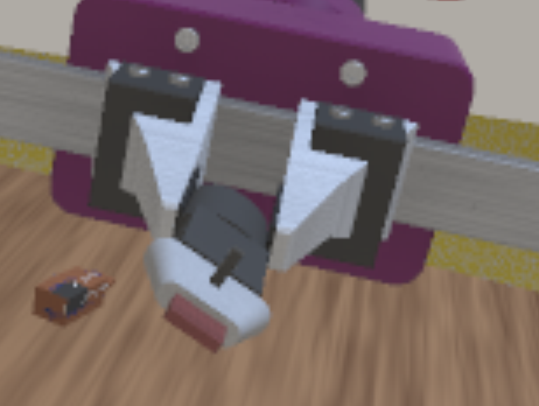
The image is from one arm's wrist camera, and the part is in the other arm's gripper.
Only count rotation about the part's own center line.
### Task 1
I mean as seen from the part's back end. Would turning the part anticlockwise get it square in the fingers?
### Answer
no
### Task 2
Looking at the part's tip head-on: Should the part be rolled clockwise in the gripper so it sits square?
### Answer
no
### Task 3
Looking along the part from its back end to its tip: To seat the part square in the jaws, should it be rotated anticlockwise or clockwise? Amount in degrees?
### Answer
23° clockwise
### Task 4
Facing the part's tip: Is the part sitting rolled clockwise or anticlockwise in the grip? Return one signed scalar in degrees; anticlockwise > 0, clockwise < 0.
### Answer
-23
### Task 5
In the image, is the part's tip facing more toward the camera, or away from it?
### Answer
toward
